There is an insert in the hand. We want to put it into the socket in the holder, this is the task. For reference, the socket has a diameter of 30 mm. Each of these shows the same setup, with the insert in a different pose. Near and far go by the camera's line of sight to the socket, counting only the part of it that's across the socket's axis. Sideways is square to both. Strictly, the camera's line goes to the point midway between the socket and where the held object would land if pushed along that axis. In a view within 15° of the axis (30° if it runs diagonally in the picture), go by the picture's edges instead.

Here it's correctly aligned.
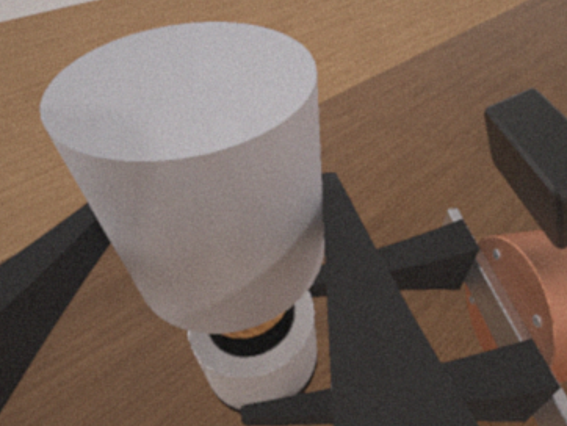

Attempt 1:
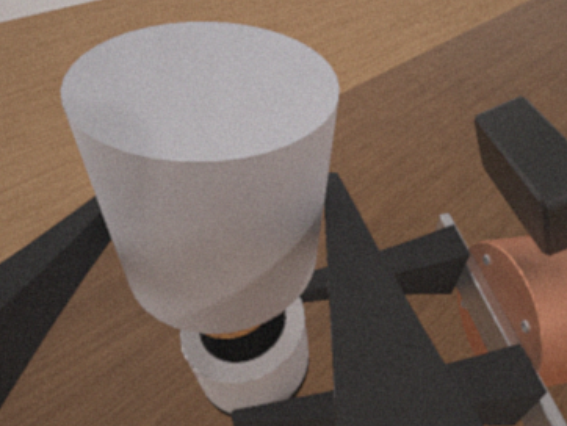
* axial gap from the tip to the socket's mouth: 14 mm

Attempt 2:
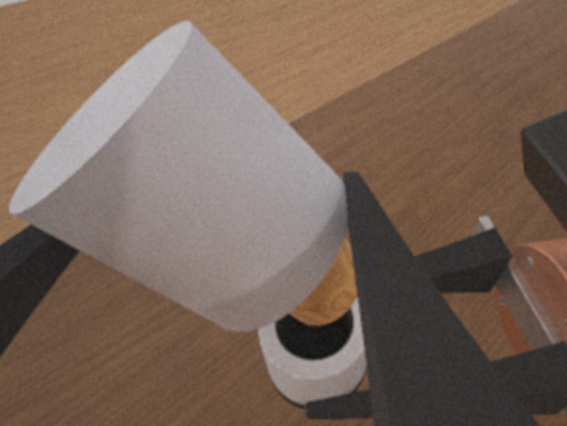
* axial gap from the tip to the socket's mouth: 35 mm

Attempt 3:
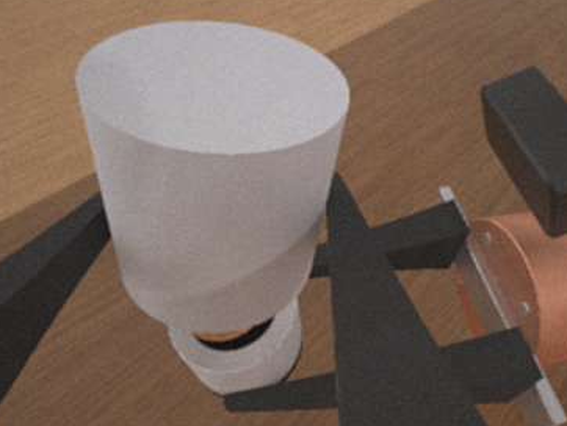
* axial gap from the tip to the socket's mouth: 6 mm
